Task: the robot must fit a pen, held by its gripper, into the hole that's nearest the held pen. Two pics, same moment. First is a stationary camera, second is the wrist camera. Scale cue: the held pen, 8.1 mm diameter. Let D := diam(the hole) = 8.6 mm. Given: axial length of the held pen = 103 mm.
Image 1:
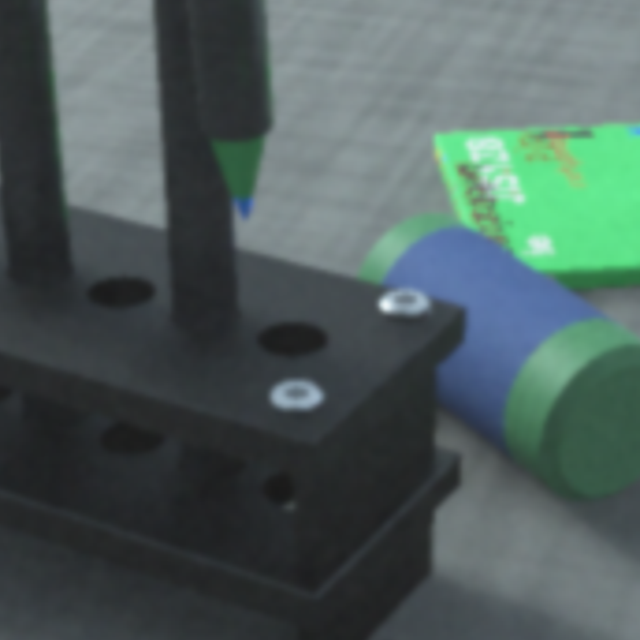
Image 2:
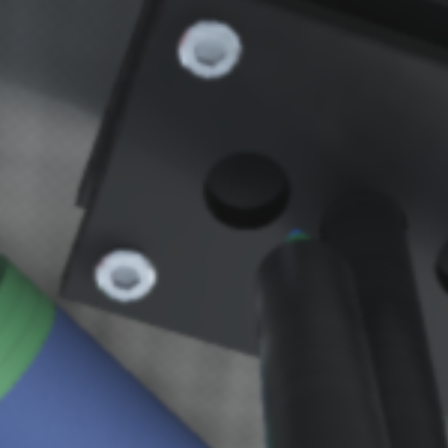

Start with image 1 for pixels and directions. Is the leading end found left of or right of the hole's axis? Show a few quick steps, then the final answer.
Leading end at (245, 217), hole at (292, 339)
Gap along the axis ≈ 17.0 mm
Pushed straight in, it lands at (250, 352)
Its miss has a component of 42.4 px left
Scale that way ≈ 8.53 px/mm
Offset = 42.4 / 8.53 = 5.0 mm
So: Left
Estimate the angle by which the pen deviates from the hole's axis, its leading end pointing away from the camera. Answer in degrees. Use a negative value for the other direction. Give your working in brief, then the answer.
If it were straight, the pen would be seen about 65° from end-on
It's seen about 58° from end-on
Its tail end leans 65 - 58 = 7° toward the camera, so its leading end points away from the camera
So: 7
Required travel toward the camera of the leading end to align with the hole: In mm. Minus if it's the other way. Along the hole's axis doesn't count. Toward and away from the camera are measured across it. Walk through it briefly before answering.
Image 1: leading end at (245, 217), hole at (292, 339)
Image 2: leading end at (296, 234), hole at (246, 191)
Let g be the gap along the axis, d the offset away from image 1's camera, and s the offset to the right in image 1
s ≈ -5.0 mm
In image 1 it looks 13.5 mm out along the axis: 0.88 g + 0.48 d + 0.01 s = 13.5
In image 2 it looks 3.9 mm out along the axis: 0.44 g + 0.88 d + 0.18 s = 3.9
Solving: g = 17.1 mm, d = -3.1 mm
So: -3.1
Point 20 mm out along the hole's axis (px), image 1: (288, 180)
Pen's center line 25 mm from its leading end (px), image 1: (227, 8)
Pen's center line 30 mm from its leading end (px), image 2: (317, 382)
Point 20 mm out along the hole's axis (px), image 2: (248, 291)
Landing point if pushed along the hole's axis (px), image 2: (290, 154)
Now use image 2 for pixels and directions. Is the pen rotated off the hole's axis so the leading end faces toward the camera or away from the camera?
Away
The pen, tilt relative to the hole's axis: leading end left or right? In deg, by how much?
Left, 1°
